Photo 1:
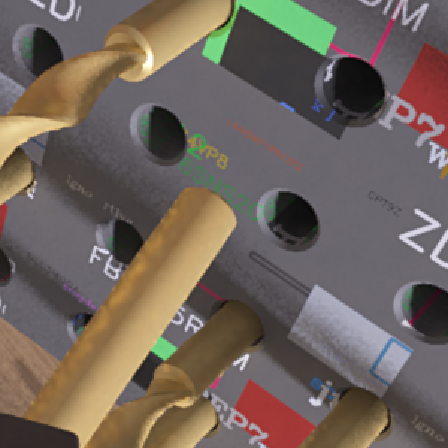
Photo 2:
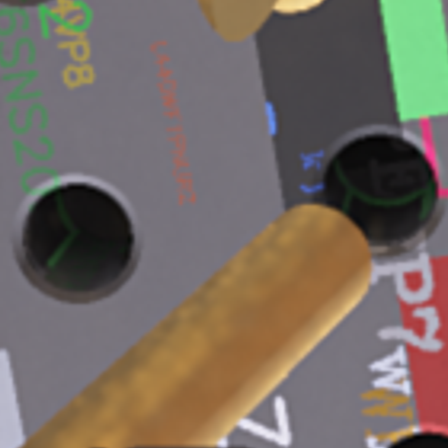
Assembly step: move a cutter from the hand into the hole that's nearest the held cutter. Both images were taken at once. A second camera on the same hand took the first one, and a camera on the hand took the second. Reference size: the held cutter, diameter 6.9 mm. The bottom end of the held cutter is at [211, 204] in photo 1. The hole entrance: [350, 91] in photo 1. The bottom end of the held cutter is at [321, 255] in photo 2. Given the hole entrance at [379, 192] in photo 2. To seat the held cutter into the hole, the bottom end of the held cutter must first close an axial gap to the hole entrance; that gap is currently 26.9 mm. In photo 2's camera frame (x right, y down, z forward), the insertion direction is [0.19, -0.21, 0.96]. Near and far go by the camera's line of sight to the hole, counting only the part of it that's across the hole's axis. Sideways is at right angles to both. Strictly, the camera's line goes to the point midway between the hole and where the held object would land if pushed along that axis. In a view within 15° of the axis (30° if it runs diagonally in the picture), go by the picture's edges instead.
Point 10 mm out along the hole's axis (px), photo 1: [307, 127]
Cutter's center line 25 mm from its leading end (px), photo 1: [86, 383]
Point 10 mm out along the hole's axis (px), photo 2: [373, 218]
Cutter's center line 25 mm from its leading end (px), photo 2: [146, 421]
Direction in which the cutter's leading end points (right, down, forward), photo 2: [0.48, -0.36, 0.80]
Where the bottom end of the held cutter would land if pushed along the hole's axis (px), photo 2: [343, 179]
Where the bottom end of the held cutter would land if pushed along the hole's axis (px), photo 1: [334, 101]
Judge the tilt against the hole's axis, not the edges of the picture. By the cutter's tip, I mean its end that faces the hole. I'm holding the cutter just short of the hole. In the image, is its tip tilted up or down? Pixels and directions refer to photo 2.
Up
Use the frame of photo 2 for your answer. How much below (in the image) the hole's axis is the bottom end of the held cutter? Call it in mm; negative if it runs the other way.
-0.8
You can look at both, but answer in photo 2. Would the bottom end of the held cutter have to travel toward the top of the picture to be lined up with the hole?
No
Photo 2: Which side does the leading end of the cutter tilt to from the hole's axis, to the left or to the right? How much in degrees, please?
Right, 17.9°
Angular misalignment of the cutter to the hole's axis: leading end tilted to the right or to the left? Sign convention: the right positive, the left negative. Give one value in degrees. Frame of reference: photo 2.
17.9
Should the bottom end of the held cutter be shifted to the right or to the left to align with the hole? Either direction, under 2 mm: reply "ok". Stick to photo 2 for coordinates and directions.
Right
